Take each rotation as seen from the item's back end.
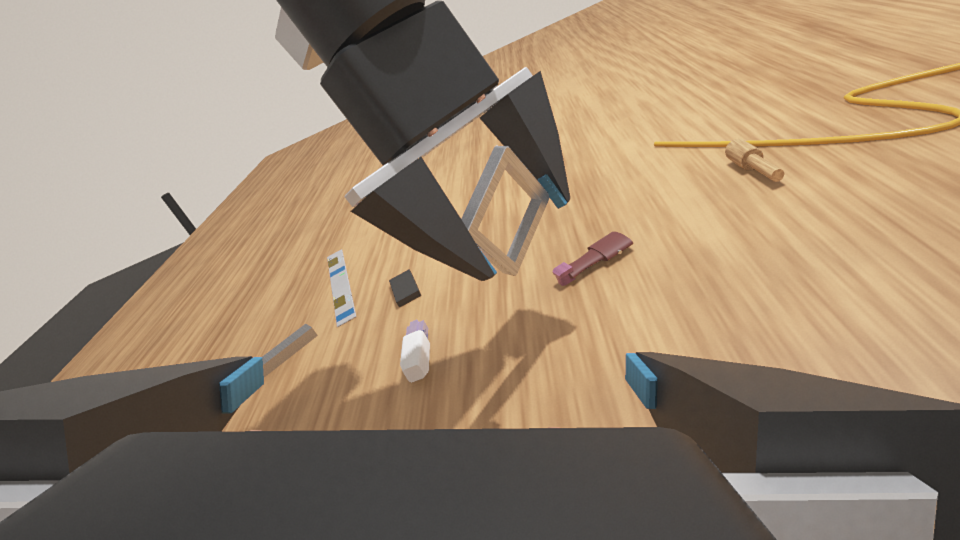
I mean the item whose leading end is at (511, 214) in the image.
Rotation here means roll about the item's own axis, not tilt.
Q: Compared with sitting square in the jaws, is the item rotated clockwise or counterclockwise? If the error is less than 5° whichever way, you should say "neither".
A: clockwise

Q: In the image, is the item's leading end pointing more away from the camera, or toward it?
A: toward

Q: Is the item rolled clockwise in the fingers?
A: yes
